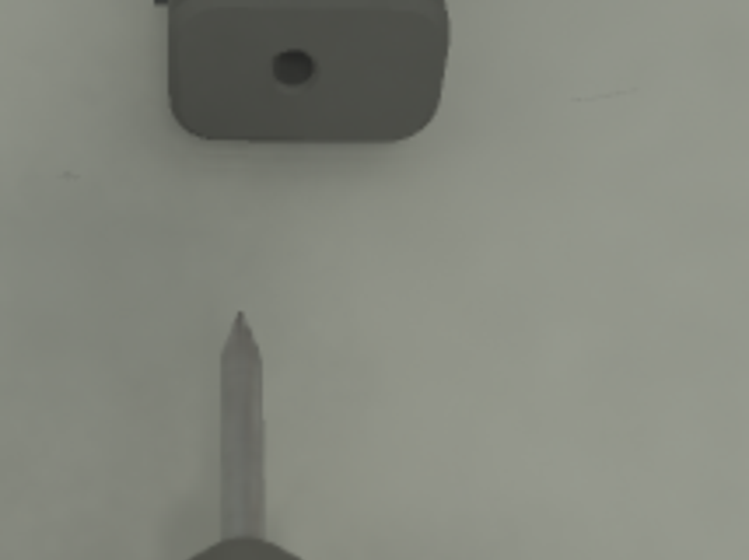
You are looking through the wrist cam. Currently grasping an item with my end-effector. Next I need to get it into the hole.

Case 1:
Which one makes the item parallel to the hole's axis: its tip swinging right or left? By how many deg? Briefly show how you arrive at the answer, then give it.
Tip at (240, 313)
20 mm back along its center line: (242, 480)
If it were straight, that would be at (243, 480)
The difference has a component of 0.6 px left
At about 11.84 px/mm, that's 0.6 / 11.84 = 0.1 mm
Its back end leans asin(0.1 / 20) = 0° that way
=> 0 degrees

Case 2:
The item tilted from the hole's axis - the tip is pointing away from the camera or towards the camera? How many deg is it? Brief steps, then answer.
Tip at (240, 313)
20 mm back along its center line: (242, 480)
If it were straight, that would be at (243, 480)
The difference has a component of 0.6 px towards the camera
At about 7.33 px/mm, that's 0.6 / 7.33 = 0.1 mm
Its back end leans asin(0.1 / 20) = 0° that way
=> 0 degrees
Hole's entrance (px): (293, 72)
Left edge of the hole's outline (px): (272, 73)
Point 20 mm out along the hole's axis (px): (300, 186)
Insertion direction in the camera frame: [-0.02, -0.79, 0.61]
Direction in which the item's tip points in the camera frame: [-0.01, -0.79, 0.62]
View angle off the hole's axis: 34 degrees
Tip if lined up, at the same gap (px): (309, 316)
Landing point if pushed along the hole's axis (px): (235, 69)
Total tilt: 0 degrees
